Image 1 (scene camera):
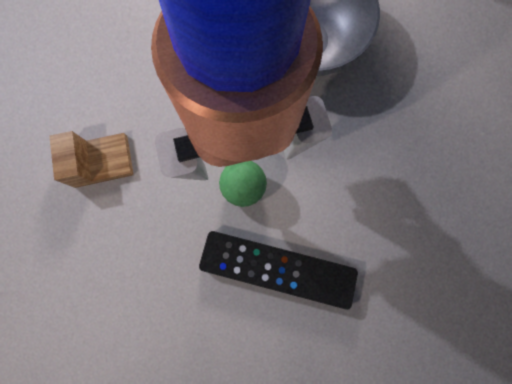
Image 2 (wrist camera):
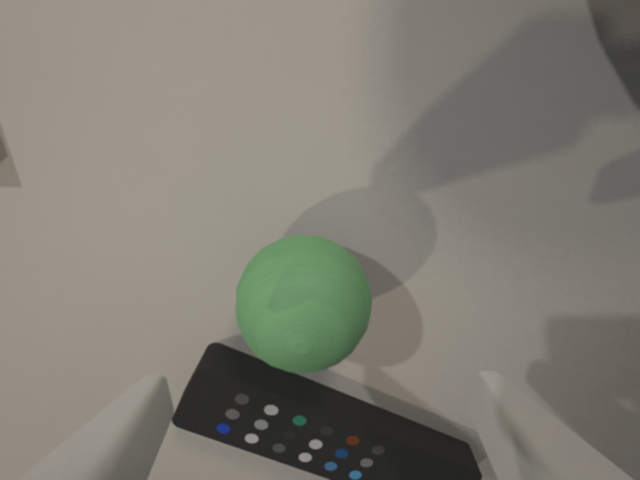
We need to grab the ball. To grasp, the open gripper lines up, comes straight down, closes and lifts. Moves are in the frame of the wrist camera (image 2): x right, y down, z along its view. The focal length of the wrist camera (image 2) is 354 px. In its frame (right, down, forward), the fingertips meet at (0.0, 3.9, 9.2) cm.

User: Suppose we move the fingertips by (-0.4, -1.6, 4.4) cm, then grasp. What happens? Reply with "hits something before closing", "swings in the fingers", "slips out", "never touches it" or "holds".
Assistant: holds
